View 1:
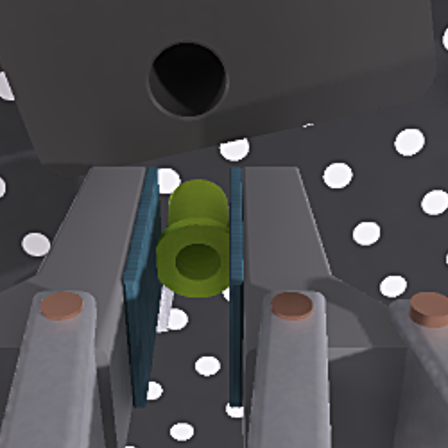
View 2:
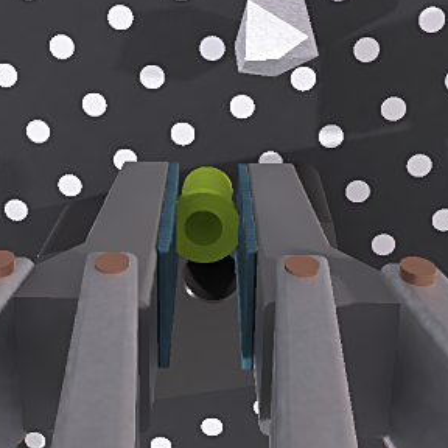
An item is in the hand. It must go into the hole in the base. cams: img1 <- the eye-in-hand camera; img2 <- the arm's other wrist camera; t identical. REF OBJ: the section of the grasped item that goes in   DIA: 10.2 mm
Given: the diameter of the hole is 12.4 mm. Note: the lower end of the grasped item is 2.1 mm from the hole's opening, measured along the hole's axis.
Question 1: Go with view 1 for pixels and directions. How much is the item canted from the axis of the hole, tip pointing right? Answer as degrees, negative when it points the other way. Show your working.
Tip at (198, 205)
10 mm back along its center line: (198, 237)
If it were straight, that would be at (198, 235)
The difference has a component of 0.3 px left
At about 6.22 px/mm, that's 0.3 / 6.22 = 0.0 mm
Its tail end leans asin(0.0 / 10) = 0° that way
Answer: 0
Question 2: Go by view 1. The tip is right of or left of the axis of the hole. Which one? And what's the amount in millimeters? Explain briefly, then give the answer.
Tip at (198, 205), hole at (187, 81)
Gap along the axis ≈ 2.1 mm
Pushed straight in, it lands at (198, 199)
Its miss has a component of 11.1 px right
Scale that way ≈ 5.98 px/mm
Offset = 11.1 / 5.98 = 1.9 mm
Answer: right, 1.9 mm
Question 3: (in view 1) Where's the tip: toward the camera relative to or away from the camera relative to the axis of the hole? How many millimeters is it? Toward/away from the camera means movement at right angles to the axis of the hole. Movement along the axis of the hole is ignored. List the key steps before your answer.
View 1: tip at (198, 205), hole at (187, 81)
View 2: tip at (207, 190), hole at (212, 276)
Let g be the gap along the axis, d the offset away from view 1's camera, and s the offset to the right in view 1
s ≈ 1.9 mm
In view 1 it looks 20.8 mm out along the axis: 0.34 g + 0.94 d - 0.02 s = 20.8
In view 2 it looks -16.9 mm out along the axis: 0.54 g - 0.84 d + 0.02 s = -16.9
Solving: g = 2.0 mm, d = 21.4 mm
Answer: away, 21.4 mm
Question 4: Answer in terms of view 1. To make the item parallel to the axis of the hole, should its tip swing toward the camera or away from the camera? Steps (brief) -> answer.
Tip at (198, 205)
10 mm back along its center line: (198, 237)
If it were straight, that would be at (198, 235)
The difference has a component of 1.9 px away from the camera
At about 5.32 px/mm, that's 1.9 / 5.32 = 0.4 mm
Its tail end leans asin(0.4 / 10) = 2° that way, so its tip points toward the camera
Answer: away
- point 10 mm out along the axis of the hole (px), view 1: (187, 104)
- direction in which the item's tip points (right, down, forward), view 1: [-0.04, -0.53, 0.85]
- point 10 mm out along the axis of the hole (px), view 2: (210, 304)
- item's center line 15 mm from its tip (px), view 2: (204, 223)
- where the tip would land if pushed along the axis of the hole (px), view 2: (207, 185)
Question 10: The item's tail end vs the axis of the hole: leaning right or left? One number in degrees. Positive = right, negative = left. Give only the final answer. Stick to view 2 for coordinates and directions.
0
